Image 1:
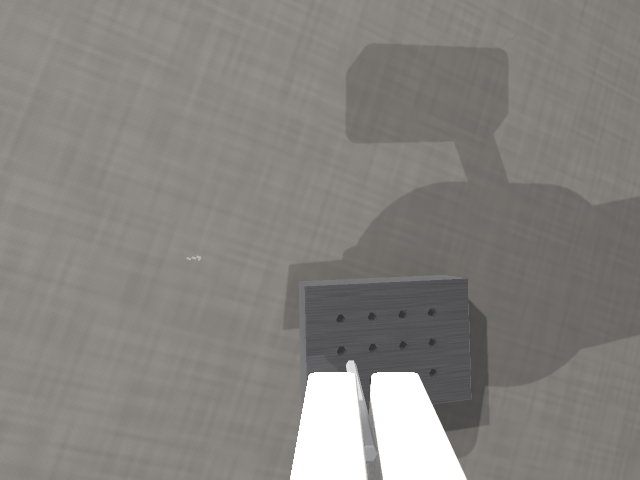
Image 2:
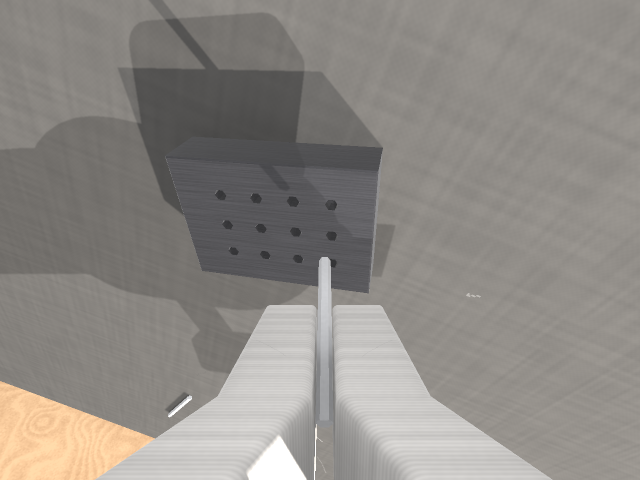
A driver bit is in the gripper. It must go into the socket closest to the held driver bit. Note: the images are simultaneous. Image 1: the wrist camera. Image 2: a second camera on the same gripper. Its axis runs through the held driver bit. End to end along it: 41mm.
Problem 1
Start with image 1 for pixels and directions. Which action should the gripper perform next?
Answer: Swing the driver bit's tail end 12° right, pivoting on its tip. Then push it straight in.
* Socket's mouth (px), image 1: (342, 351)
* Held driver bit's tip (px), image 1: (351, 364)
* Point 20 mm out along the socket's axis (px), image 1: (361, 374)
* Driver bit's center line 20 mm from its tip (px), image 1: (357, 396)
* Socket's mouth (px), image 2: (331, 236)
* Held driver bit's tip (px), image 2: (324, 260)
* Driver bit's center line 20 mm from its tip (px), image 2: (324, 321)
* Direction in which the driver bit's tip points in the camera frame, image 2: [0.00, -0.59, 0.81]
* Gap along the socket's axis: 11.3 mm
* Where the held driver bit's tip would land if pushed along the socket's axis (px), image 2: (333, 235)
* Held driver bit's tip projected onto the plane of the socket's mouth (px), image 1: (341, 352)
